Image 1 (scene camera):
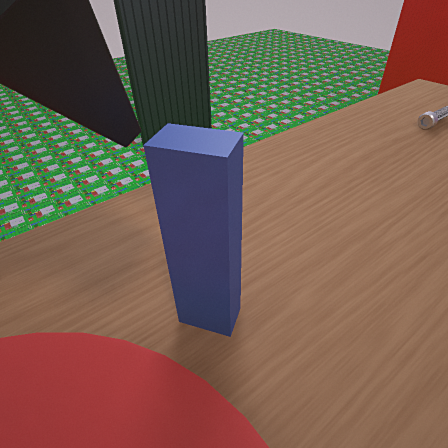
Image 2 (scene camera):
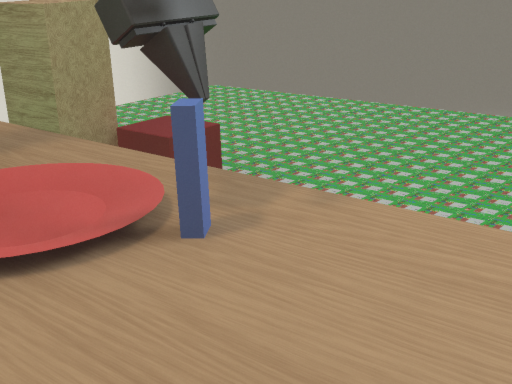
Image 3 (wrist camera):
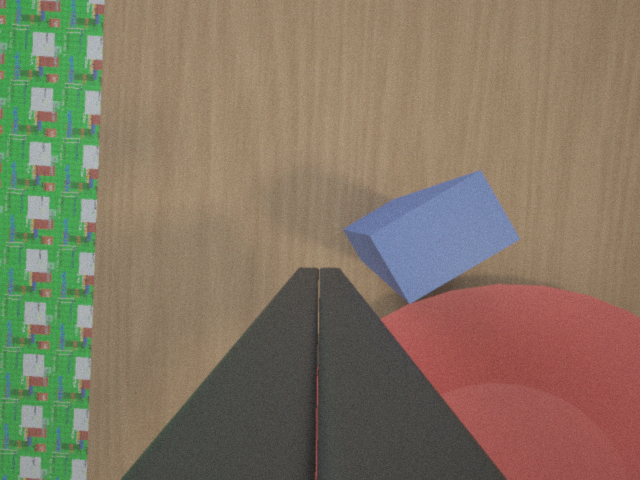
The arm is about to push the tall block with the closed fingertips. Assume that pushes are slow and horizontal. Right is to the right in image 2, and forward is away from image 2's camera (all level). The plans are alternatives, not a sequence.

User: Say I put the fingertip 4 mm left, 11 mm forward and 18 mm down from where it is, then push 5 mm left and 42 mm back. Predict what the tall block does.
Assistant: It starts to tip over.

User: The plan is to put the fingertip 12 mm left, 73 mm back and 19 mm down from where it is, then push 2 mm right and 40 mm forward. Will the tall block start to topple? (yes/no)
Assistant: yes

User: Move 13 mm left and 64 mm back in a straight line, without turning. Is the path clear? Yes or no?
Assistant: No
